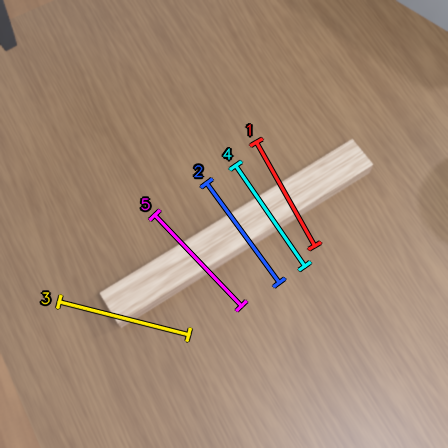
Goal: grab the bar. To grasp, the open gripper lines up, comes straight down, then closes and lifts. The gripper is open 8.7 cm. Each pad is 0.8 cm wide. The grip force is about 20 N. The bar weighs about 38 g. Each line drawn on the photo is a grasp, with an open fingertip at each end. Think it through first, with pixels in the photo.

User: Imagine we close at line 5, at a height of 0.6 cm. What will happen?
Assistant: Open fingertips: [154, 215] and [241, 305]
Way in: clear.
The fingers overlap it by 0.7 cm from their tips.
Width at the pads: 2.5 cm
Once gripped, the pads press on it about 10° from head-on.
Weight: about 38 g
Center of mass: [241, 230], 3.7 cm horizontally from the middle of where it's gripped
The pads can hold that.
Answer: It's held firmly, and lifts cleanly.
